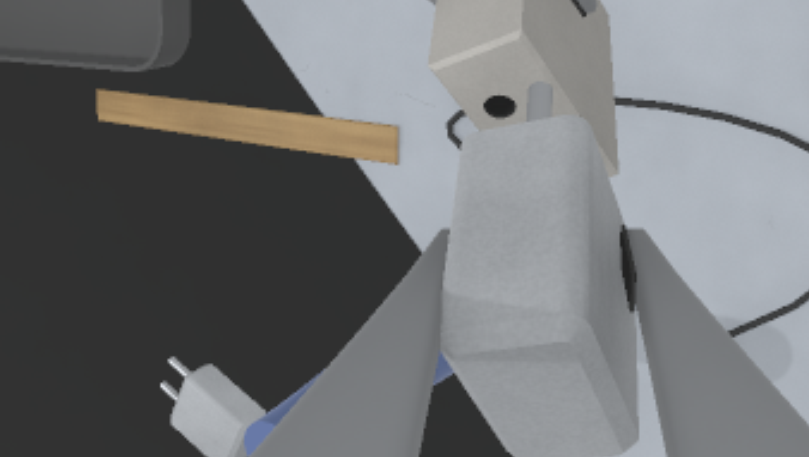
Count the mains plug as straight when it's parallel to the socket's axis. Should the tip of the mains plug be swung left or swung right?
It should be swung left.
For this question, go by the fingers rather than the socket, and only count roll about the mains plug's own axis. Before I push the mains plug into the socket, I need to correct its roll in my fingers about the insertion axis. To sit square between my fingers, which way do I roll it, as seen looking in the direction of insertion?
Clockwise
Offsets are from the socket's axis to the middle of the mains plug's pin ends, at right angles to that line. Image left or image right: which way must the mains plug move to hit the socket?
Image left
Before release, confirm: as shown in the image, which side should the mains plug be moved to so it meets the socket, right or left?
Left
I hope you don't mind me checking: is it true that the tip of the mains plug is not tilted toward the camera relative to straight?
Yes
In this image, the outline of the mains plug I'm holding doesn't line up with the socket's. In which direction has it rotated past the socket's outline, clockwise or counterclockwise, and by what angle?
Clockwise, 10°.
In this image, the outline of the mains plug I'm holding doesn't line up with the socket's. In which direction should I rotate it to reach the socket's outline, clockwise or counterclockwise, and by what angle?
Counterclockwise, 10°.
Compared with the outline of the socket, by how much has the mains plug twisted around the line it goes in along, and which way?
Clockwise, 10°.
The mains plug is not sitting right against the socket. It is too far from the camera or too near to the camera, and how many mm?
Too near to the camera, by 7 mm.
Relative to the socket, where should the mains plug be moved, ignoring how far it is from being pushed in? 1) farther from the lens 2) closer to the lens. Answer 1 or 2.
1
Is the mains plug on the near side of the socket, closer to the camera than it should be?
Yes
